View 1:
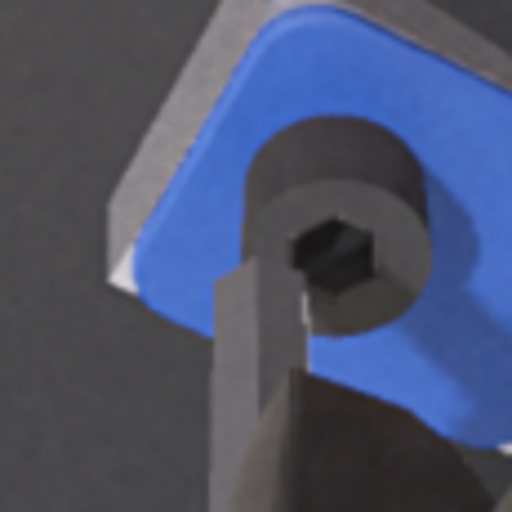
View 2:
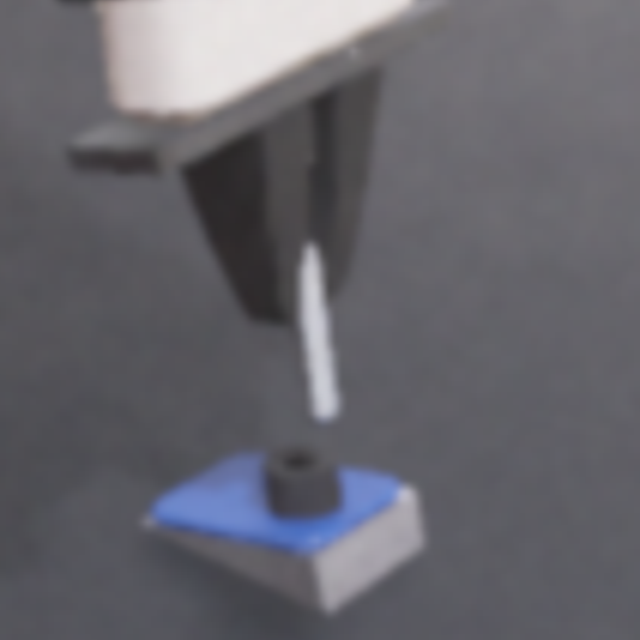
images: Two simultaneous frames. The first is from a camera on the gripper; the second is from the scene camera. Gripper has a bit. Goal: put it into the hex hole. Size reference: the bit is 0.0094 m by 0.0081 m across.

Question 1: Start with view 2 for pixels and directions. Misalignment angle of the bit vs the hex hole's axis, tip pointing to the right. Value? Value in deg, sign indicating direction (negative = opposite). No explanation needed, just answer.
2
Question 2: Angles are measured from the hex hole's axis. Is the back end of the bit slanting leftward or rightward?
It slants leftward.
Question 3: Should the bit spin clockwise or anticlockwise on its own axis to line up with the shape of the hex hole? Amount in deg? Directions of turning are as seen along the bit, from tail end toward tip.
Clockwise, 3 degrees
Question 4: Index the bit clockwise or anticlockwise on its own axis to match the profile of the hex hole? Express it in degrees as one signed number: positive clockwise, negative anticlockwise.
3
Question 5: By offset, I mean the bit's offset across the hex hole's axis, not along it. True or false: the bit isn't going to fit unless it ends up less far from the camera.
False
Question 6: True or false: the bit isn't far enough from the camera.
True
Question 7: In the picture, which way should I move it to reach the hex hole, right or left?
left
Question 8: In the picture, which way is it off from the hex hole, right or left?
right
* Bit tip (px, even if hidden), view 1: (261, 294)
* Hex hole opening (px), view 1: (335, 261)
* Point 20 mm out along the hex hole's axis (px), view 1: (338, 389)
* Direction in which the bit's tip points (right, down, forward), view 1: [-0.03, -0.63, 0.78]
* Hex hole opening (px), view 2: (300, 460)
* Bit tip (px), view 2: (319, 412)
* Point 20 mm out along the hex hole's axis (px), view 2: (291, 383)
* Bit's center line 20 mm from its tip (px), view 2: (308, 334)
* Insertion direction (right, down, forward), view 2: [0.12, 0.92, 0.38]
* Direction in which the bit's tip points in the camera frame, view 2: [0.15, 0.91, 0.39]
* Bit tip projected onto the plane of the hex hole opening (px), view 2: (326, 470)
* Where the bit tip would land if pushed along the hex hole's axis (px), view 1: (264, 203)
